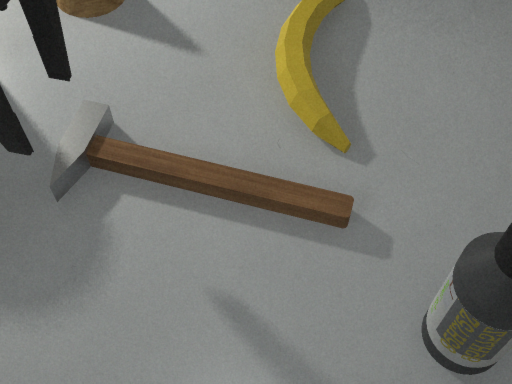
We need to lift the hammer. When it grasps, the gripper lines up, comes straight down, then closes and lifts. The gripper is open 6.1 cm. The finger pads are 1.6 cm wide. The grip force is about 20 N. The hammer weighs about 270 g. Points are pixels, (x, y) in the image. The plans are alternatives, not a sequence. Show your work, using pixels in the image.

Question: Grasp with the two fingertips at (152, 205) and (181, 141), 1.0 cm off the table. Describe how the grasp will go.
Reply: Way in: clear.
The fingers overlap it by 0.6 cm from their tips.
Width at the pads: 1.9 cm
Once gripped, the pads press on it head-on.
Weight: about 270 g
Center of mass: (100, 147), 5.8 cm horizontally from the middle of where it's gripped
The pads can hold that.
Answer: It's held firmly, and lifts cleanly.

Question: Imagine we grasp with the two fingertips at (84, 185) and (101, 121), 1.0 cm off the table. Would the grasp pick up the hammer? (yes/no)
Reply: Way in: a finger hits the hammer at (88, 111).
Answer: no

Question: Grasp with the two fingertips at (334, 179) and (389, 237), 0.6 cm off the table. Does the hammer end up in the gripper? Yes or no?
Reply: Way in: clear.
The fingers overlap it by 1.0 cm from their tips.
They only catch its edge, so the first finger pushes it aside.
Answer: No
